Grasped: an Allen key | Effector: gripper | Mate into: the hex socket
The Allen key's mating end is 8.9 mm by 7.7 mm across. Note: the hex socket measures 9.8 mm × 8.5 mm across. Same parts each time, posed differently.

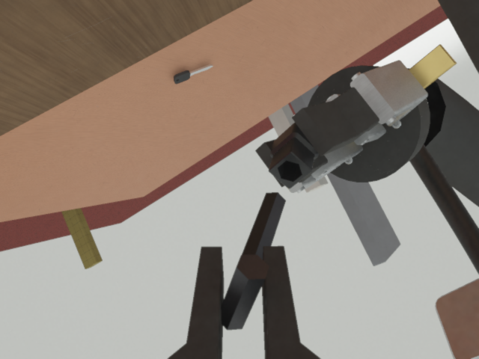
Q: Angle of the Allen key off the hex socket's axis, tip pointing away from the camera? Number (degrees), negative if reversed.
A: -1

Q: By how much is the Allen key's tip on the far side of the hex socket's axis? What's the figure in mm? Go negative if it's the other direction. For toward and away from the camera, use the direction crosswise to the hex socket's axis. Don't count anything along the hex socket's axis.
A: 5.2

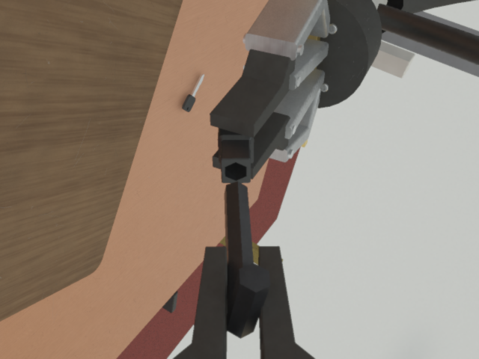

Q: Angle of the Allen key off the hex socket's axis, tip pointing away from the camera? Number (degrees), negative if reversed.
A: 1

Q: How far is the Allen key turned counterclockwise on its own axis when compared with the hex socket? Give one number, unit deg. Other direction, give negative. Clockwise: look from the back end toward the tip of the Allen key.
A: -10

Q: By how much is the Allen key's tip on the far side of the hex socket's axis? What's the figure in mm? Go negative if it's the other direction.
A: -4.7

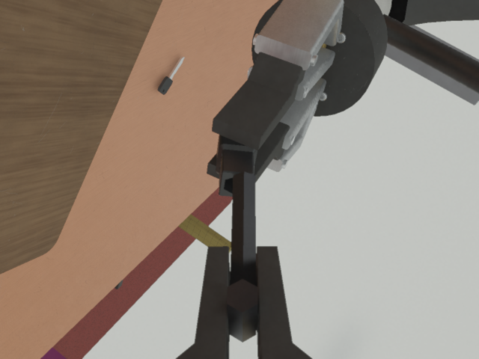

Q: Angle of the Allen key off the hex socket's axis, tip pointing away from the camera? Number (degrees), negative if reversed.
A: -7

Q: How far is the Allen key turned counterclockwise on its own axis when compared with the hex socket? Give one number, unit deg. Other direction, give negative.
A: 8

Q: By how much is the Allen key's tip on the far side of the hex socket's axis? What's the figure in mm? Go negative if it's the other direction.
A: -5.8

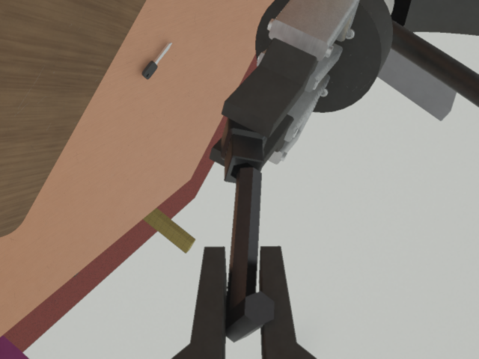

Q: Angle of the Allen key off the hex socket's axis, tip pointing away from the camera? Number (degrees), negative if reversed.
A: -13

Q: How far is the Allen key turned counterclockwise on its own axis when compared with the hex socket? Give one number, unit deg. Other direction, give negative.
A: -3

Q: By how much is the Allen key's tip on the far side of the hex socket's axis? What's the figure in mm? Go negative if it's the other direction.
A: -1.5

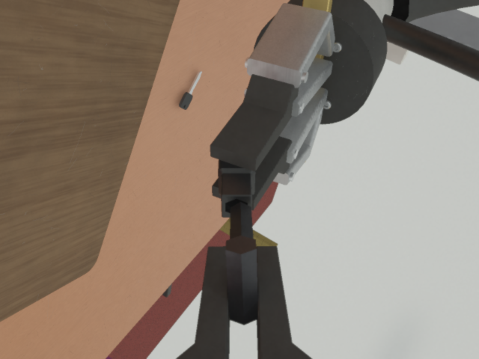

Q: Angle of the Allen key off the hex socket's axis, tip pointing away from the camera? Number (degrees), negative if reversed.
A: 21

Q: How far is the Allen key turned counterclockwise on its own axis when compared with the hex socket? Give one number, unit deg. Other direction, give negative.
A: 2

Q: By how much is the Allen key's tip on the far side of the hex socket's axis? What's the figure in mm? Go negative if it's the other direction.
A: -0.5

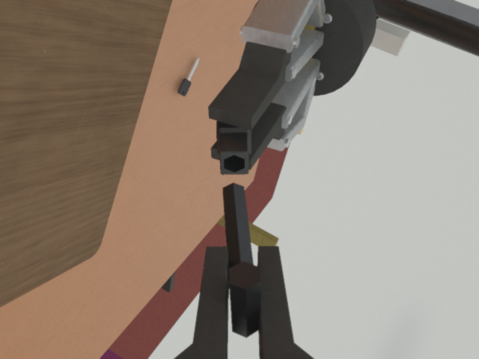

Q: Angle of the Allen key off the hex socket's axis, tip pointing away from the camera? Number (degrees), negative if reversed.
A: 4

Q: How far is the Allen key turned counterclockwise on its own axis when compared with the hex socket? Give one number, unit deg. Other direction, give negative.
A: 0

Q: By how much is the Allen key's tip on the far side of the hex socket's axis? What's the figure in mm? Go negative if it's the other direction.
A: -6.2

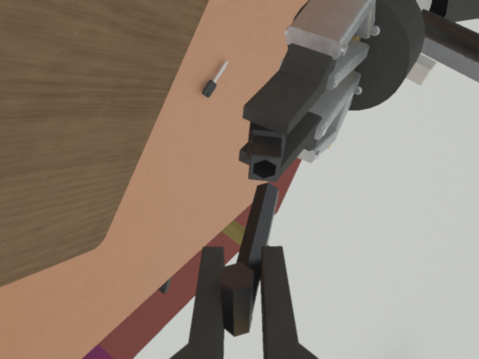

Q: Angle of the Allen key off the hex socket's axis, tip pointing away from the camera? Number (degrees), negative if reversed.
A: 2

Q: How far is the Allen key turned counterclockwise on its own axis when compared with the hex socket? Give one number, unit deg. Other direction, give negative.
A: 4

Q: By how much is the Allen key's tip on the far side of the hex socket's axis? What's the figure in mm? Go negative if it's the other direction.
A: 0.0
